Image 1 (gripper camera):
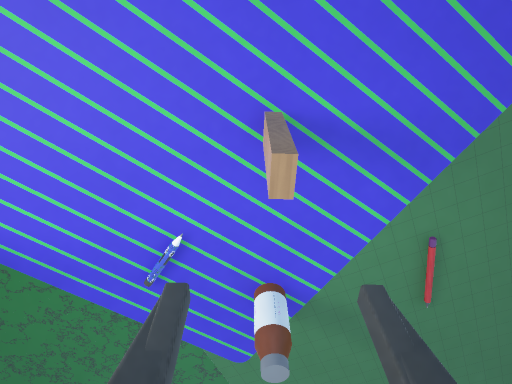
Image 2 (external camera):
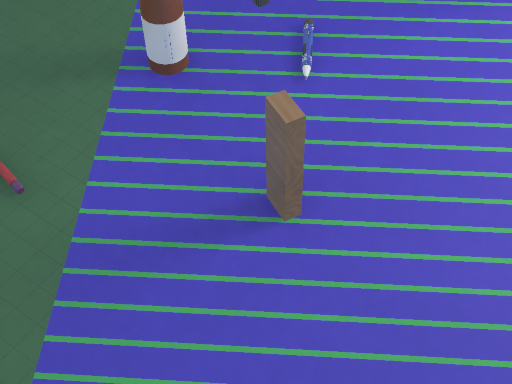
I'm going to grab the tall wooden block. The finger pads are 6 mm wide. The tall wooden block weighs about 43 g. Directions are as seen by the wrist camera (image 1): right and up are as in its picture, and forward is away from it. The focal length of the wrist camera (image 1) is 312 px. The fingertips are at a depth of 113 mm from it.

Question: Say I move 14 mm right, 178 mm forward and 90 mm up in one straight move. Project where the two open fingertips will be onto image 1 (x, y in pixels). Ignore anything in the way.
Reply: (245, 133) and (310, 135)

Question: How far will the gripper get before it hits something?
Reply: All the way
